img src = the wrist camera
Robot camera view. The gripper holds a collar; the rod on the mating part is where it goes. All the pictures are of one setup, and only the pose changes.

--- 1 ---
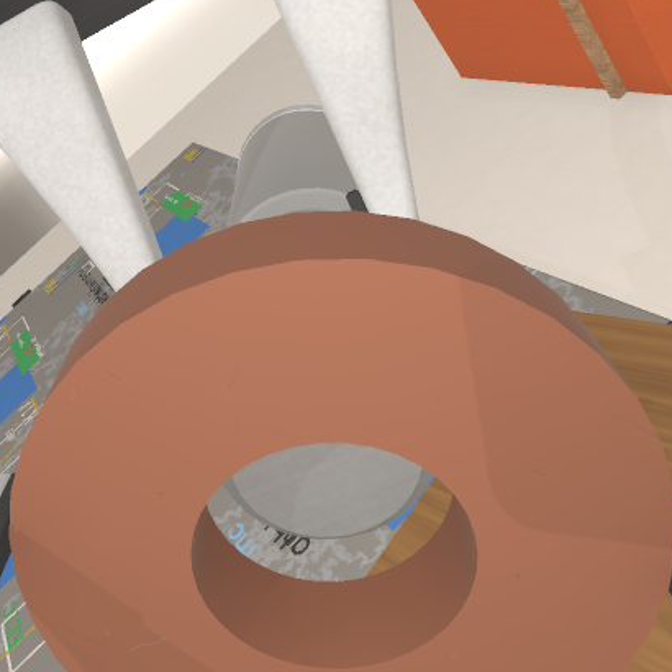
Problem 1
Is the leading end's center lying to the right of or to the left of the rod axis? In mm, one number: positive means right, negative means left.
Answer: 0.0
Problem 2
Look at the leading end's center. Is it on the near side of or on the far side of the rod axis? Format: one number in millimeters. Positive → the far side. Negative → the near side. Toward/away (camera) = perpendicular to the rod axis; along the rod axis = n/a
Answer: 0.0
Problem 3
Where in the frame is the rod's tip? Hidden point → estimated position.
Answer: (325, 459)
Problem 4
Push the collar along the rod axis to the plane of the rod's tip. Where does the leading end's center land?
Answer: (325, 459)
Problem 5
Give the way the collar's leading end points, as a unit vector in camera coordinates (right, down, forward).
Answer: [0.07, -0.39, 0.92]

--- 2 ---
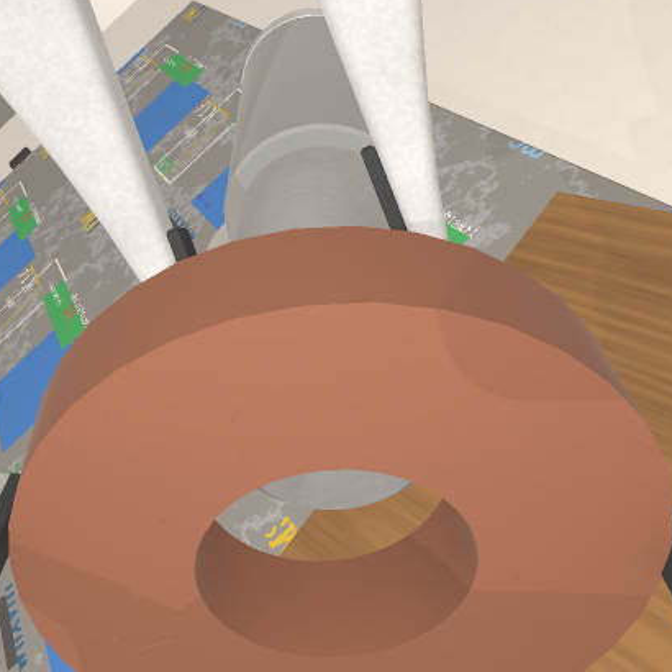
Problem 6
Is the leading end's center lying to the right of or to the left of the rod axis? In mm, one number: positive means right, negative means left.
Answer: -0.9
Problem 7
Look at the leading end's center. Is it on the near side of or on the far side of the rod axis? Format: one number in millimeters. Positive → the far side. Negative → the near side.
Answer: 1.8
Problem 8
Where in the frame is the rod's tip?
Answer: (330, 440)
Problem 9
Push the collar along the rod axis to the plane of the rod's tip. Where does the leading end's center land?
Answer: (322, 453)
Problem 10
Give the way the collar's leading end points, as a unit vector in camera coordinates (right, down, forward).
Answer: [0.01, -0.54, 0.84]

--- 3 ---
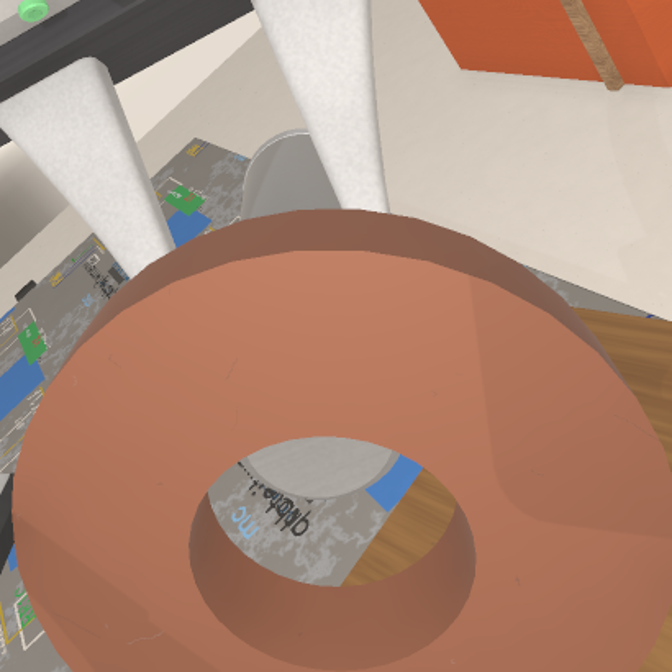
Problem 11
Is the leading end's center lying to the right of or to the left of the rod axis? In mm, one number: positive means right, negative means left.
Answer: 1.1
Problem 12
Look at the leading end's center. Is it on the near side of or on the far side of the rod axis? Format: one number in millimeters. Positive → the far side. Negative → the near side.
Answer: -12.3
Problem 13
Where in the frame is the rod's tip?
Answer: (317, 436)
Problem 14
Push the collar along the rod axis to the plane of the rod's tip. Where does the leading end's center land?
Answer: (320, 358)
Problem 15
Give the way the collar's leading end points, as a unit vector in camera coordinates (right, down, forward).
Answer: [0.13, -0.36, 0.93]

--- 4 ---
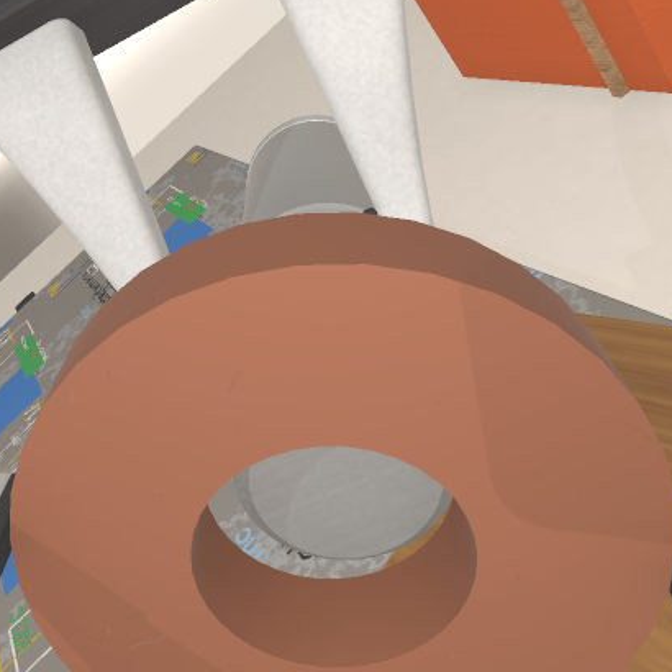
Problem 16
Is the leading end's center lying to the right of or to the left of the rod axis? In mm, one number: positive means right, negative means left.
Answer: -1.9
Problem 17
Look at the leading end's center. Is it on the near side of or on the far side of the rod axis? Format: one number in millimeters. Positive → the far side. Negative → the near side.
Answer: -2.4
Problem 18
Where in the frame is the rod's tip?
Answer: (345, 481)
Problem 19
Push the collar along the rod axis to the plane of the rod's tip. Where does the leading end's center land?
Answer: (326, 464)
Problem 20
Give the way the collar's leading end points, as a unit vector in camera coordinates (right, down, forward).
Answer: [0.08, -0.41, 0.91]

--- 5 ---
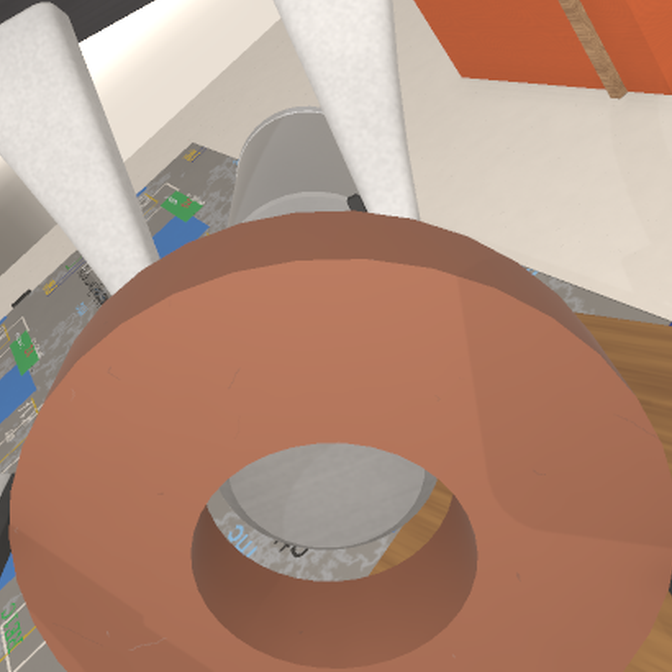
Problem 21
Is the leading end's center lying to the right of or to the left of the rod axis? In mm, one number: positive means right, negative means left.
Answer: 0.0
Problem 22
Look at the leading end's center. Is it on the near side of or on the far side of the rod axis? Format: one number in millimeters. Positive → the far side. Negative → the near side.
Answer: 0.0
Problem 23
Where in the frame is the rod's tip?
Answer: (325, 469)
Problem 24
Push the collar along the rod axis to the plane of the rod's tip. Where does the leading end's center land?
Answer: (325, 469)
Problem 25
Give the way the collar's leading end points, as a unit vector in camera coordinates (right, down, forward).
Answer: [0.07, -0.39, 0.92]

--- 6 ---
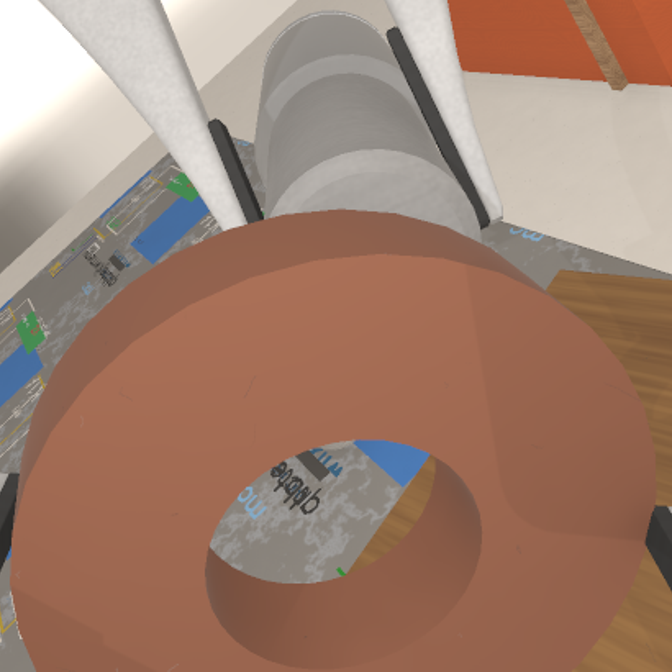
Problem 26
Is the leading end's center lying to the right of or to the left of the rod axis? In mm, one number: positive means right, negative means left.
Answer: -9.2
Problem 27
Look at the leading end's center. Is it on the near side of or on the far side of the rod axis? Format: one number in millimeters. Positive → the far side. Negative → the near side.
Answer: 17.6
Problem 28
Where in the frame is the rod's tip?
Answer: (372, 261)
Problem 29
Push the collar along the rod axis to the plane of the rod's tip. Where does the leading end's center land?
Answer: (310, 402)
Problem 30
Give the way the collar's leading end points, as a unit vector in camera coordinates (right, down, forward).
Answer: [-0.14, -0.38, 0.92]

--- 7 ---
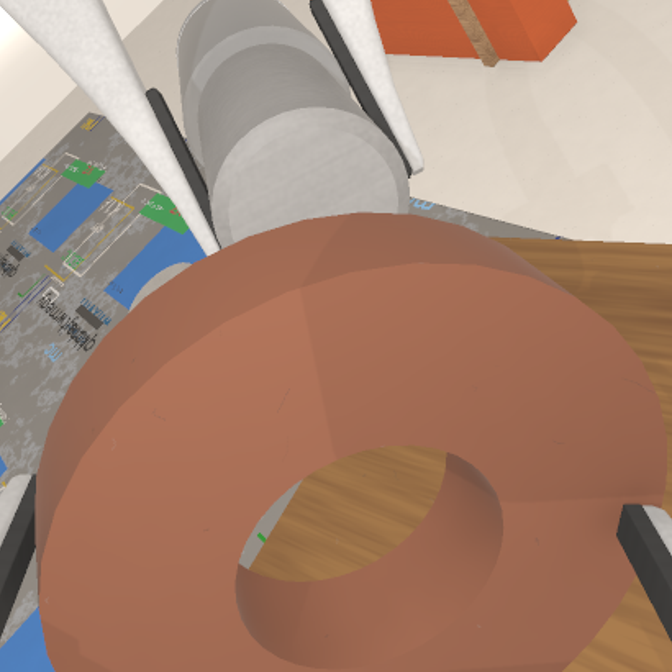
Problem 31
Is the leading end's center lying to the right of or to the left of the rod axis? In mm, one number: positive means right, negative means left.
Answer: -8.7
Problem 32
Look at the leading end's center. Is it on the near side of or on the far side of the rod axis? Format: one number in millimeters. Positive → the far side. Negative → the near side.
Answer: 18.8
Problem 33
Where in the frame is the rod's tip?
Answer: (313, 211)
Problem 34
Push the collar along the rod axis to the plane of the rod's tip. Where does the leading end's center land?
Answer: (293, 356)
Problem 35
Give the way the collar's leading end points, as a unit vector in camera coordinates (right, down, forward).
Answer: [-0.22, -0.41, 0.89]

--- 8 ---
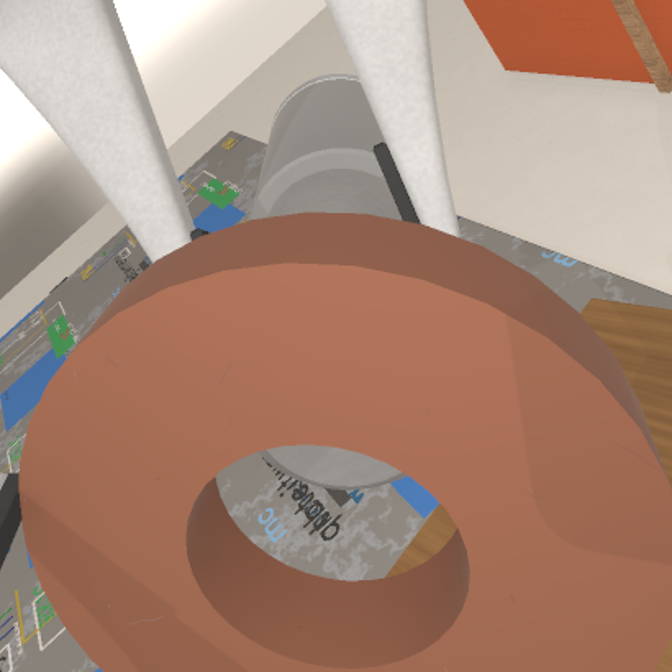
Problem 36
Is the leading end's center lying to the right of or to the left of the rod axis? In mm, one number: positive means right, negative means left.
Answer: -1.0
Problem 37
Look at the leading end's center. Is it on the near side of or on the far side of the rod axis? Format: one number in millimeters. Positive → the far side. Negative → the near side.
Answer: 5.4
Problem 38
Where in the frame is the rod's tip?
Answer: (344, 407)
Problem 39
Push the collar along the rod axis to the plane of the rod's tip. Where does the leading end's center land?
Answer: (336, 448)
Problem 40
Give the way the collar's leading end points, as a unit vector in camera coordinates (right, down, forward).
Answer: [0.23, -0.41, 0.88]
